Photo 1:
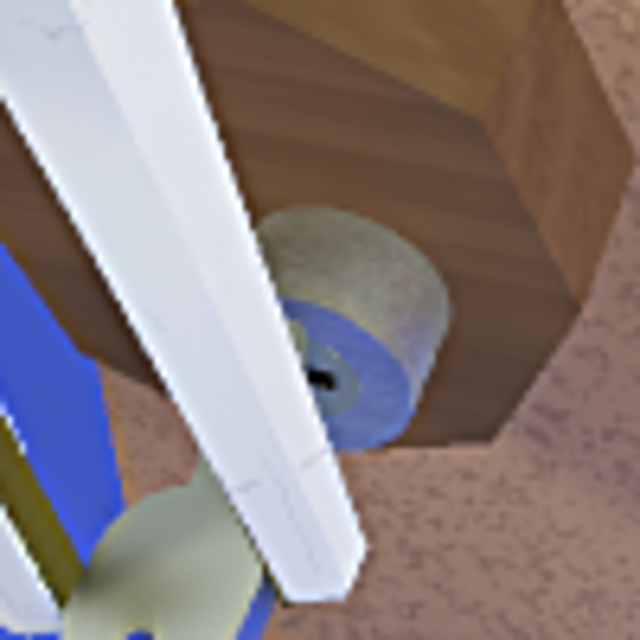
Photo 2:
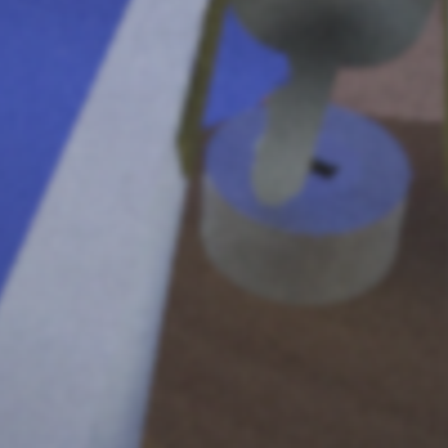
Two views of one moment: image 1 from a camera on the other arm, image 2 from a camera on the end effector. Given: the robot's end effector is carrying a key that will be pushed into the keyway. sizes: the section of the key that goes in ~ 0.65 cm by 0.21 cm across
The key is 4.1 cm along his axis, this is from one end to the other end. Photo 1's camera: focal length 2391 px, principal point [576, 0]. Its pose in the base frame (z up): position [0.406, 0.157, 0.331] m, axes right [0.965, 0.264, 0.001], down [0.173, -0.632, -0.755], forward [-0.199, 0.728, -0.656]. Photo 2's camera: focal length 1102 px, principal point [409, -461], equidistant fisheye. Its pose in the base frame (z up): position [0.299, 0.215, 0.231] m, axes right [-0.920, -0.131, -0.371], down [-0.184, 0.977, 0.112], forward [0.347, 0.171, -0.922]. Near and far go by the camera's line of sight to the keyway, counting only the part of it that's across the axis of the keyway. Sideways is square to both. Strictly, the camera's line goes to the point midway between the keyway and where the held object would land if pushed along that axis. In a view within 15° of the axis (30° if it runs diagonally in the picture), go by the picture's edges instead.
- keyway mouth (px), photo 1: [303, 375]
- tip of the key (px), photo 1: [294, 326]
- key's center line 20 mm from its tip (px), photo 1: [215, 501]
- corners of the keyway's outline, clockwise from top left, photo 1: [270, 359], [335, 373], [337, 391], [272, 377]
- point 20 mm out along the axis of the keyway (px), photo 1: [233, 527]
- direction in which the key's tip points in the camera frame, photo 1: [0.32, -0.77, 0.55]
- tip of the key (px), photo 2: [267, 199]
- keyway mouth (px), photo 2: [308, 163]
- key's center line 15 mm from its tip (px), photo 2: [299, 90]
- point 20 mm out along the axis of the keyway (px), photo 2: [324, 32]
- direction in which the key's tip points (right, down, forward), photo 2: [-0.27, 0.96, -0.02]
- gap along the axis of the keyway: 1.6 mm
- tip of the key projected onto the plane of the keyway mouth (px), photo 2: [266, 209]
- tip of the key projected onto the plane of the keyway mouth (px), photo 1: [300, 314]
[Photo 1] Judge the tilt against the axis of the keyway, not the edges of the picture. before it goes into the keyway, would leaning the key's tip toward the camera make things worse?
yes
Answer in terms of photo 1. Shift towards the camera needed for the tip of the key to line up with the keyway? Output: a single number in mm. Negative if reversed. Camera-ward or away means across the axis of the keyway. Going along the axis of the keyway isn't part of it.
-9.2
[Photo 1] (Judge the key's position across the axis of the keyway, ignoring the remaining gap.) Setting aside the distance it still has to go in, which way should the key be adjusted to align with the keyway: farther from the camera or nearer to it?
Farther
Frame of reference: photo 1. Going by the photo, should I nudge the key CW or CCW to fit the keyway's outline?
Nudge it 22.0° CW.
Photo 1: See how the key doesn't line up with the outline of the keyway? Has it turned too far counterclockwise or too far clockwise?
counterclockwise
